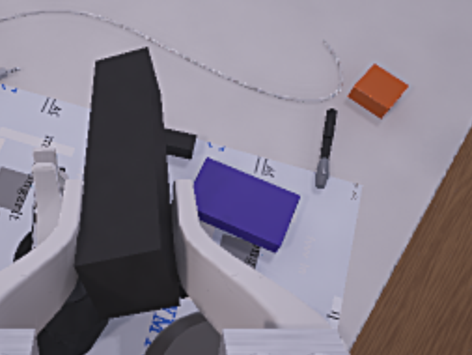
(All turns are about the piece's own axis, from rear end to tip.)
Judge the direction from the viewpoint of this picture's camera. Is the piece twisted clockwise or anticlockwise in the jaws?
Anticlockwise

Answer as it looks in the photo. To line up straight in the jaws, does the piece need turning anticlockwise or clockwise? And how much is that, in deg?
Clockwise, 16°
